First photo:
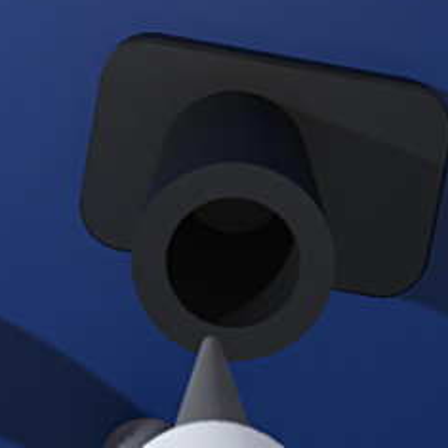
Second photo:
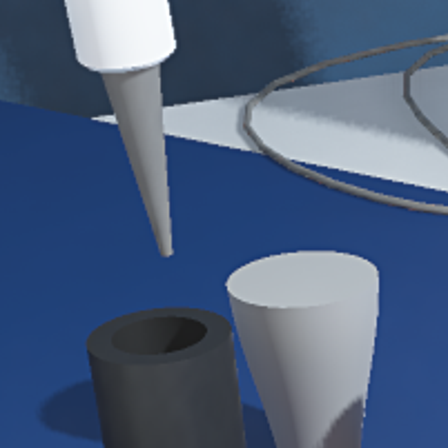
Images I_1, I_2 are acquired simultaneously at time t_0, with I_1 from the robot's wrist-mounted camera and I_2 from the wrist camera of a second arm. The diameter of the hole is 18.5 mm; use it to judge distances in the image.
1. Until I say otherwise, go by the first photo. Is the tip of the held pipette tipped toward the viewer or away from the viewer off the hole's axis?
Away
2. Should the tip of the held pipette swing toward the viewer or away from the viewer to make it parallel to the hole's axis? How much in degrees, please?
Toward, 5°
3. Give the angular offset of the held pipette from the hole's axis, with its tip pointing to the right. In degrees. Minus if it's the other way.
-2
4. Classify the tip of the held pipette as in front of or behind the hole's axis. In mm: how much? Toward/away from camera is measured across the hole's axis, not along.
Behind, 4.8 mm
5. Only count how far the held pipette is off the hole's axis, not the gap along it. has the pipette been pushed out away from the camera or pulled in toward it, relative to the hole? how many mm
pushed out away from the camera, 4.8 mm
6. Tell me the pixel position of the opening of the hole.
(232, 263)
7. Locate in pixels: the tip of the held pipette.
(211, 345)
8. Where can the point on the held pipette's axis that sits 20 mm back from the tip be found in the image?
(212, 418)
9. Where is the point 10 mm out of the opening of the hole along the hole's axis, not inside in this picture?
(232, 292)
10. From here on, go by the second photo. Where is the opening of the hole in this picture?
(159, 335)
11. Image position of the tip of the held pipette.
(166, 253)
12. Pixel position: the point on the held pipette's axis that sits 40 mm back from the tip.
(126, 51)
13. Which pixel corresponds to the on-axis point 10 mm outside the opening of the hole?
(152, 287)
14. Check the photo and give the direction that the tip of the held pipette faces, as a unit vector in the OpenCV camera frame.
[0.07, 0.82, 0.57]
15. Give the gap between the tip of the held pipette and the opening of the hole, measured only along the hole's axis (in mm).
14.9 mm
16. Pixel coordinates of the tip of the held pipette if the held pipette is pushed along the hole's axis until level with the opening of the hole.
(176, 325)
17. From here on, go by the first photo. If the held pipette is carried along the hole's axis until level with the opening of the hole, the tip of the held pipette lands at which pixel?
(214, 295)
